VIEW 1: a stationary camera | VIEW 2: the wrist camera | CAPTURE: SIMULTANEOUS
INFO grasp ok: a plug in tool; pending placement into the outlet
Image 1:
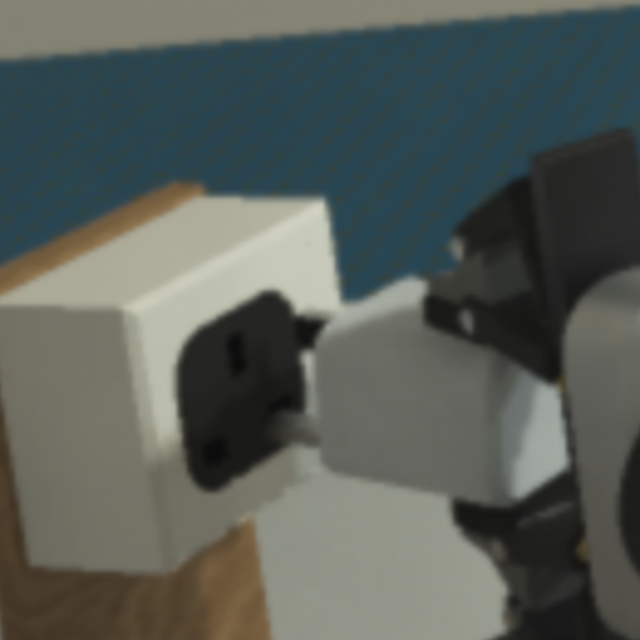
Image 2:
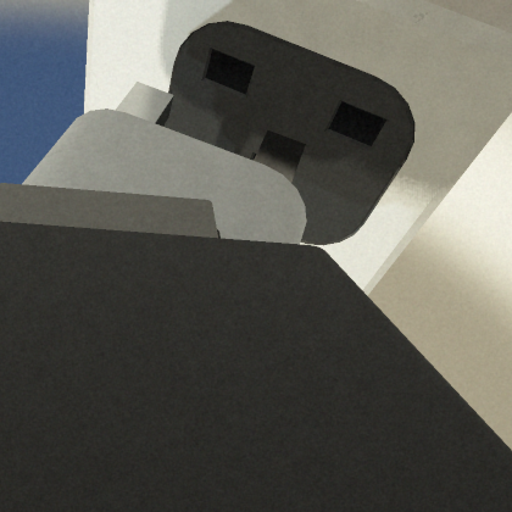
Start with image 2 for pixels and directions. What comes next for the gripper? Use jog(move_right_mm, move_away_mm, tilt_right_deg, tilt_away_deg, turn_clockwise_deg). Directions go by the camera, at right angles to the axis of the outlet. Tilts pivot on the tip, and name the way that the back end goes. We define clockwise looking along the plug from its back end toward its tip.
jog(8.2, -4.4, -3, 6, 0)
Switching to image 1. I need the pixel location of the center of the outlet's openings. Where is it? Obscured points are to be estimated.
[242, 389]
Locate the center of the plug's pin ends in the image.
[302, 361]
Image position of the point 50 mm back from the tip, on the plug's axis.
[502, 398]
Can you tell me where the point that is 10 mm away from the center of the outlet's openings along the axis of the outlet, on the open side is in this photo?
[283, 391]
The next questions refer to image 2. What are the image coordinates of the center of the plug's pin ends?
[202, 171]
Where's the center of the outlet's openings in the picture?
[272, 147]
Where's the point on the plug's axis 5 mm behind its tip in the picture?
[194, 187]
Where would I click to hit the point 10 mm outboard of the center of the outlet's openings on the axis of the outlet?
[252, 182]
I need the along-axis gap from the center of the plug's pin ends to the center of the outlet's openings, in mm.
9 mm
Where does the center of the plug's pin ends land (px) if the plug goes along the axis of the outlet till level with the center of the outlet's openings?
[221, 141]
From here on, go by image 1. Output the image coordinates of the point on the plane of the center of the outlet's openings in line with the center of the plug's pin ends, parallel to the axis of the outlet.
[267, 360]
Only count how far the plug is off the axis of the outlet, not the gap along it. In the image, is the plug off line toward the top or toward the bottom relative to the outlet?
Toward the top
